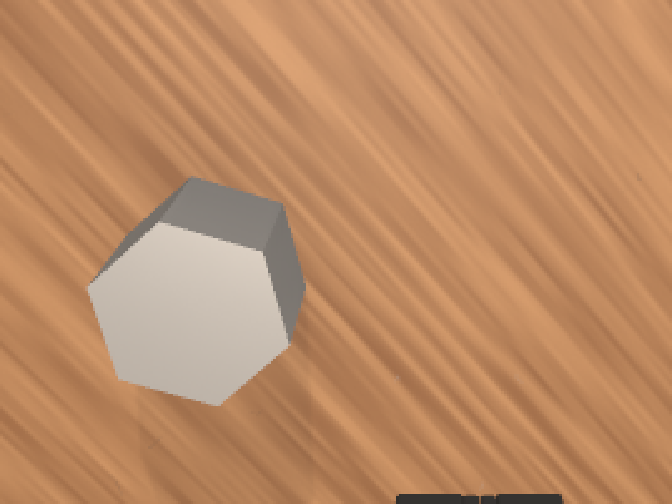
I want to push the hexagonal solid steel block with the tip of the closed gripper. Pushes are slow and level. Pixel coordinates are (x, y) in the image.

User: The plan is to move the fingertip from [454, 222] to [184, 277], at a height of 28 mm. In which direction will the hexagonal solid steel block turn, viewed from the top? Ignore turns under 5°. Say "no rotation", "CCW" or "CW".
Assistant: CCW
